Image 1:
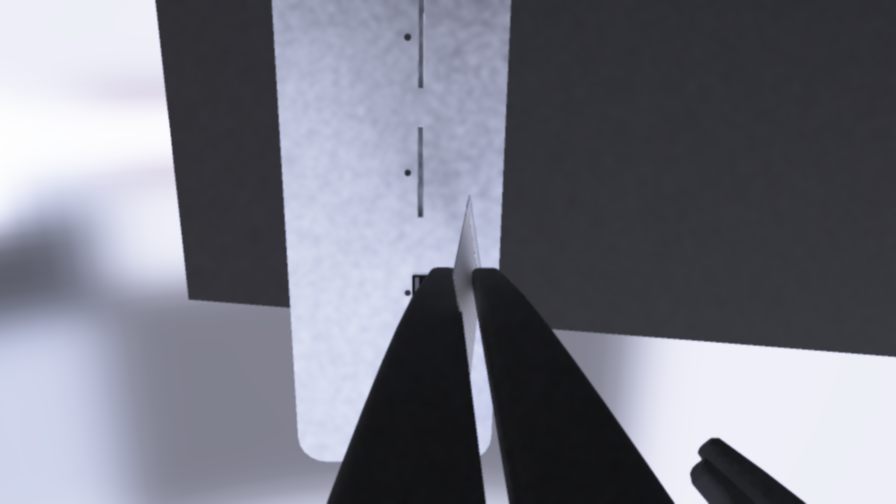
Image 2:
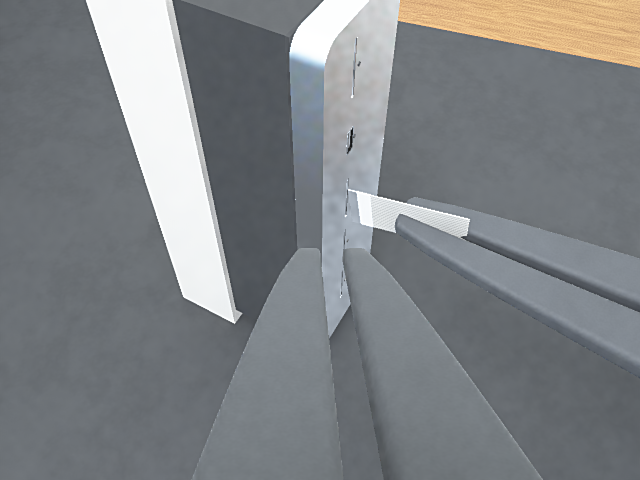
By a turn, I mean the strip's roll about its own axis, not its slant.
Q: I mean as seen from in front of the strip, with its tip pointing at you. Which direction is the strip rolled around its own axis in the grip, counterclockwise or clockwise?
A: Clockwise

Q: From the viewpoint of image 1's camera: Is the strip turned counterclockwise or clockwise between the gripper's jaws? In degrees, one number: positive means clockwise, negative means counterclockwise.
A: -10.0

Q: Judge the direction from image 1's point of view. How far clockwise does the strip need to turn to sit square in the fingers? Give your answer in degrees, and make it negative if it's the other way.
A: 10.0

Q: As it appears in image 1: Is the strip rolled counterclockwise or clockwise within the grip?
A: Counterclockwise
